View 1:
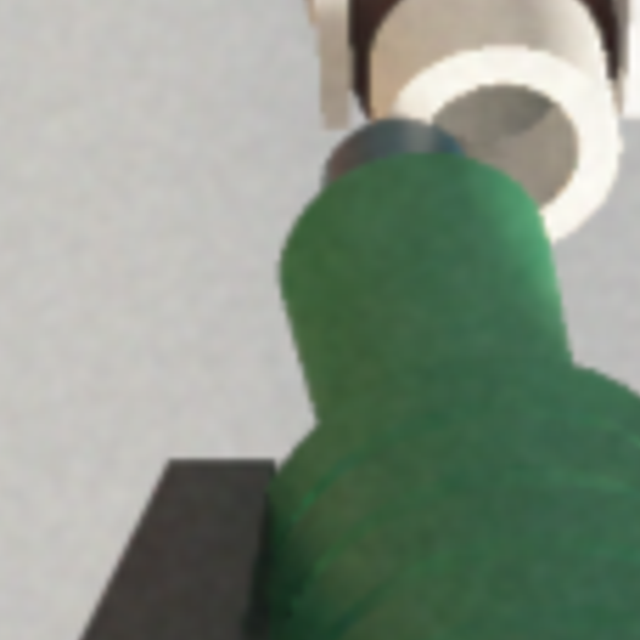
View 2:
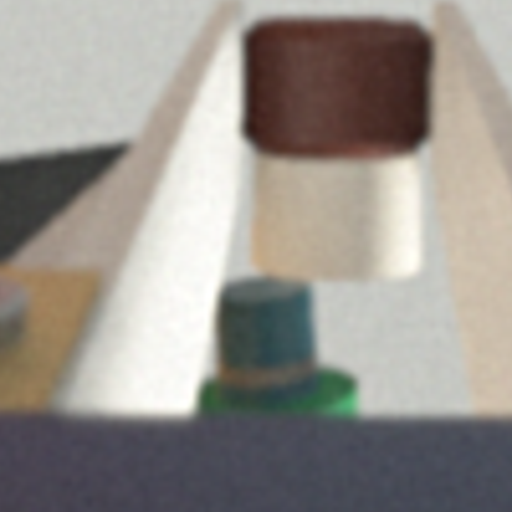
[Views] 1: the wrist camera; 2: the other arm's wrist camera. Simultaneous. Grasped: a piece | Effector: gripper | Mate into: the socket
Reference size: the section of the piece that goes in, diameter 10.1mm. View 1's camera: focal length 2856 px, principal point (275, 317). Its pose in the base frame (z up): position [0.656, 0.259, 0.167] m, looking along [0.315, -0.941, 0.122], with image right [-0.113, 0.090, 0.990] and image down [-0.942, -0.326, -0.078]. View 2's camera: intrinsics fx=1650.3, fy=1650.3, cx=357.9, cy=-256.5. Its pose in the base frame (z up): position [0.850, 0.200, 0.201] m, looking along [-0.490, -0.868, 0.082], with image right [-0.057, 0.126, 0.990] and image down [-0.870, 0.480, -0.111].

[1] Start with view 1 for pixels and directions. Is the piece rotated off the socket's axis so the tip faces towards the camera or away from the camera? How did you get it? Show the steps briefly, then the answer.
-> Tip at (393, 177)
30 mm back along its center line: (462, 469)
If it were straight, that would be at (417, 459)
The difference has a component of 16.0 px away from the camera
At about 13.36 px/mm, that's 16.0 / 13.36 = 1.2 mm
Its tail end leans asin(1.2 / 30) = 2° that way, so its tip points towards the camera
=> Towards

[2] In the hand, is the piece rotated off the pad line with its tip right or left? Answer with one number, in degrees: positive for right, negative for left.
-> -9
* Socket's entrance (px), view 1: (497, 153)
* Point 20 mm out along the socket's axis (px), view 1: (522, 329)
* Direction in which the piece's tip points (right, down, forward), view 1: [-0.10, -0.61, 0.79]
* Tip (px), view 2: (262, 286)
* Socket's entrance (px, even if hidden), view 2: (334, 264)
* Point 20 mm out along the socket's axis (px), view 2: (331, 474)
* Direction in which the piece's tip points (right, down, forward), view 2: [-0.07, -0.99, 0.08]
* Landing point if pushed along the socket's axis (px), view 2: (262, 263)
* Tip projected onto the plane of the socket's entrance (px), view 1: (392, 159)
